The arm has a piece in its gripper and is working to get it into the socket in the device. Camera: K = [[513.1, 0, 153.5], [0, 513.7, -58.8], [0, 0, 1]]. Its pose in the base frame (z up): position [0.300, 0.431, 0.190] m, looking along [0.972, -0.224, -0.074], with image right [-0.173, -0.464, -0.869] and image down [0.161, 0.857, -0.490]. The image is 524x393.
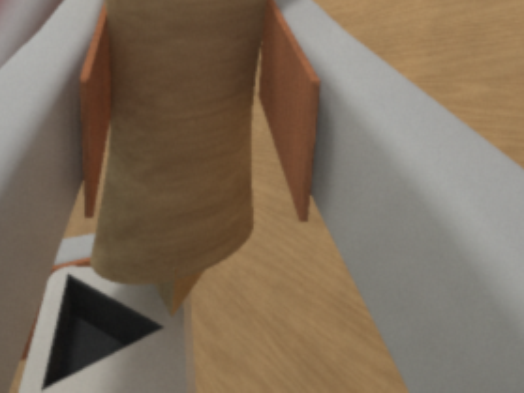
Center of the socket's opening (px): (92, 325)
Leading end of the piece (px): (173, 273)
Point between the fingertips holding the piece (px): (187, 45)
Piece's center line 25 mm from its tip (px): (180, 181)
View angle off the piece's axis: 44°
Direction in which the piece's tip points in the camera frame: [-0.05, 0.97, 0.24]
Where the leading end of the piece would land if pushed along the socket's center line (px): (173, 278)
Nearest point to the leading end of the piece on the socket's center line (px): (91, 319)

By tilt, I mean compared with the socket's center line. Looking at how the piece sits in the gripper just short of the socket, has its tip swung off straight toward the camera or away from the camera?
Its tip has swung 3° away from the camera.

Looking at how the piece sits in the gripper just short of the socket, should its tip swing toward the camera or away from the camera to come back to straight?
Its tip should swing 3° toward the camera.

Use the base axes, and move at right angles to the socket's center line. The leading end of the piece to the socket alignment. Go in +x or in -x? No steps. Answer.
-x

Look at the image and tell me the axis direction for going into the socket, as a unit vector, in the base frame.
[0.34, 0.80, -0.49]

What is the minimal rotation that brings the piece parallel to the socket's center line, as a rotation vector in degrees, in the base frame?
[-2, 2, 2]

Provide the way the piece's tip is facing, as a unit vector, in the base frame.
[0.39, 0.80, -0.45]

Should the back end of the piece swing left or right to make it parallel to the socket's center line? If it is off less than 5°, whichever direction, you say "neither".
neither

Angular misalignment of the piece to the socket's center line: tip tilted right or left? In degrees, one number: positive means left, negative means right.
2

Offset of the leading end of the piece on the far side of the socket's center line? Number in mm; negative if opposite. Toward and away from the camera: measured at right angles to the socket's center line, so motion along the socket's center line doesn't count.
11.2

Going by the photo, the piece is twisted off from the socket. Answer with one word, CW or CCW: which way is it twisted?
CCW
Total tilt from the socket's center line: 4°
